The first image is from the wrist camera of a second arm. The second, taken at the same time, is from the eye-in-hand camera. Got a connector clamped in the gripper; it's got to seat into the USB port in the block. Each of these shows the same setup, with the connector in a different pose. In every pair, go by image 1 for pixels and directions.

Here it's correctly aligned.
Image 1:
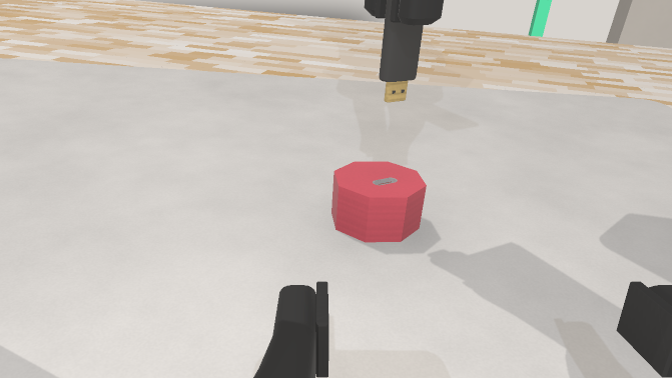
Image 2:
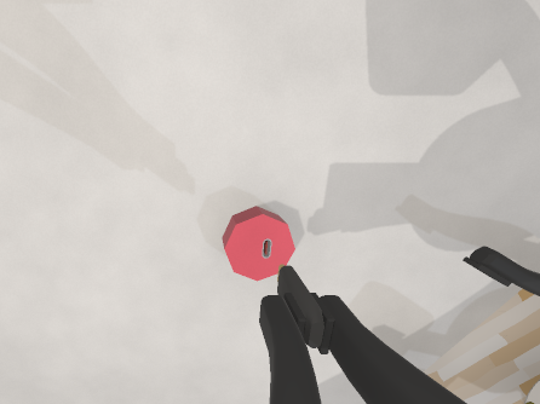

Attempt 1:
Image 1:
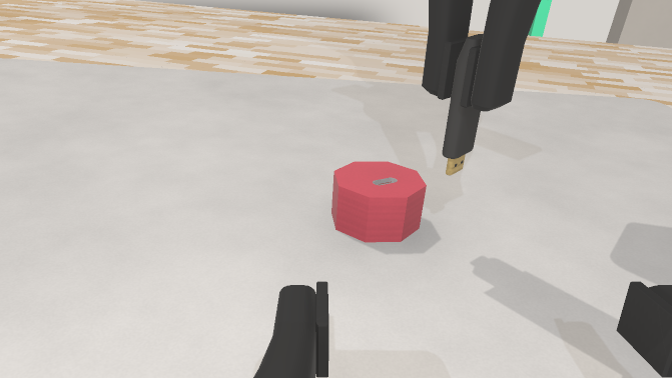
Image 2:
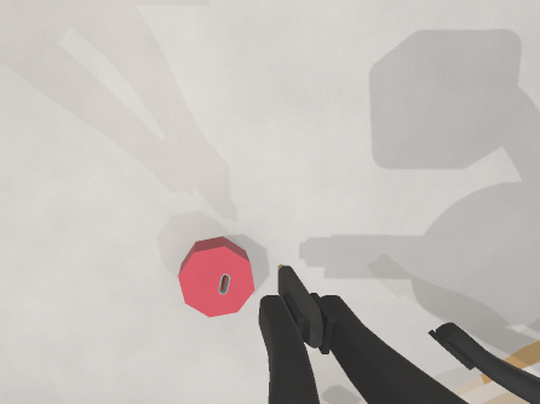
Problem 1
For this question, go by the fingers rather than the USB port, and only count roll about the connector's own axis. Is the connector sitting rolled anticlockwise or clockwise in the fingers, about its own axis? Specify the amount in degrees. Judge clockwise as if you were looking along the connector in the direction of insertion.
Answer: anticlockwise, 5 degrees
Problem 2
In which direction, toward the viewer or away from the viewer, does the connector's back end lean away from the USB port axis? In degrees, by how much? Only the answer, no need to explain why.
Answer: toward, 4 degrees
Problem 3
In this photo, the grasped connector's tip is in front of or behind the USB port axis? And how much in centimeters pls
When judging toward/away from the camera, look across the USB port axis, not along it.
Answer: in front, 0.7 cm
